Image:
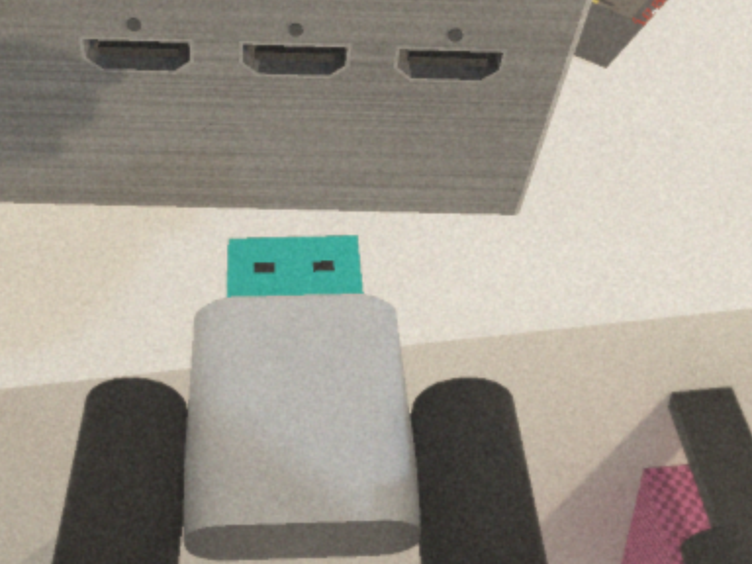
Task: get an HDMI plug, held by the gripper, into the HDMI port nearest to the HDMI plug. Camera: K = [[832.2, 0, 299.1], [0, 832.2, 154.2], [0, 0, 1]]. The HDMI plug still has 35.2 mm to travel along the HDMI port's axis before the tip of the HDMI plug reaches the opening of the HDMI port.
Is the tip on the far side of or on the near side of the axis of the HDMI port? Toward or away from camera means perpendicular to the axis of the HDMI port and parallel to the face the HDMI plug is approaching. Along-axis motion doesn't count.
near side
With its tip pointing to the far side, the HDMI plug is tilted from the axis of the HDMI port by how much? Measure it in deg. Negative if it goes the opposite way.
-2
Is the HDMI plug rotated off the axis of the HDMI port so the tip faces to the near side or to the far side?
near side
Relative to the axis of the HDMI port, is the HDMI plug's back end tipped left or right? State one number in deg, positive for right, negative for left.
1
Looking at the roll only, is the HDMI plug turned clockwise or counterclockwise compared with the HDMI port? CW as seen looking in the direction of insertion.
counterclockwise
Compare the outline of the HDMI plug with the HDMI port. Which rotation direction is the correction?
Clockwise
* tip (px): [293, 247]
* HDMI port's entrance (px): [294, 60]
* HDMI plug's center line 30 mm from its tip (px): [302, 529]
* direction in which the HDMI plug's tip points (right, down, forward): [-0.03, -0.72, 0.70]
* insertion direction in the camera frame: [-0.01, -0.70, 0.72]
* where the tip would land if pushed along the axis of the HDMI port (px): [292, 53]
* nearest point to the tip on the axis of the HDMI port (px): [295, 255]
